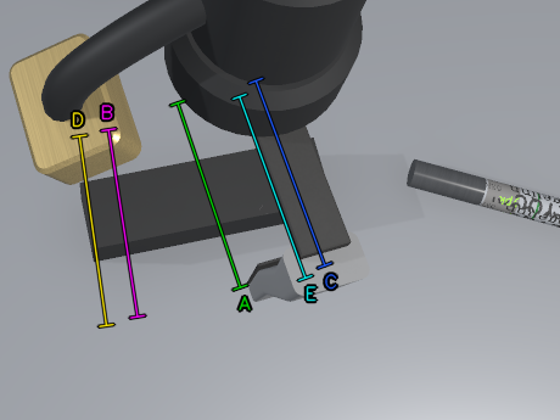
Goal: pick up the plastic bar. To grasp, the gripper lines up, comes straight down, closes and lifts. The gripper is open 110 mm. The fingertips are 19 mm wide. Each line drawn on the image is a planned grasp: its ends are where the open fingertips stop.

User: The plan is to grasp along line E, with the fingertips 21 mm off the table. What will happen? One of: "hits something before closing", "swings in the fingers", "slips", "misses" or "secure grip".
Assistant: secure grip
